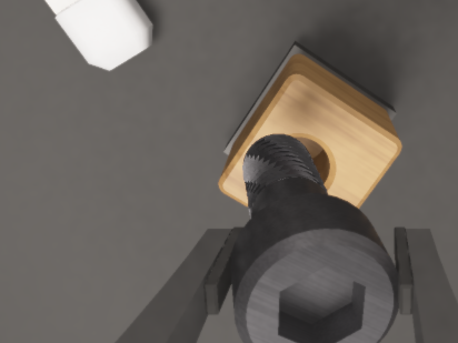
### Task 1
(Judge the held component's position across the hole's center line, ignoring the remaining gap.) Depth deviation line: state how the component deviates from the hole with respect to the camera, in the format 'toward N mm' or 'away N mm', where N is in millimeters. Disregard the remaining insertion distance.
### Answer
toward 11.1 mm
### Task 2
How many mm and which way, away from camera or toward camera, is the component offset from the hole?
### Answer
11.1 mm toward the camera.
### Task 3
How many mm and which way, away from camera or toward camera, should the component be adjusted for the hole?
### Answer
11.1 mm away from the camera.
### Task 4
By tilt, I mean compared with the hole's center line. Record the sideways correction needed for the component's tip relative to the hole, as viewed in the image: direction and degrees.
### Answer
Right, 9°
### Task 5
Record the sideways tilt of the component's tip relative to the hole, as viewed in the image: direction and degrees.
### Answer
Left, 9°
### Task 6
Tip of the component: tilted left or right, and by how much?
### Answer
Left by 9°
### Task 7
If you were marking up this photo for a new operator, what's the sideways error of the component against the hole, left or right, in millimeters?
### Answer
Left, 6.7 mm
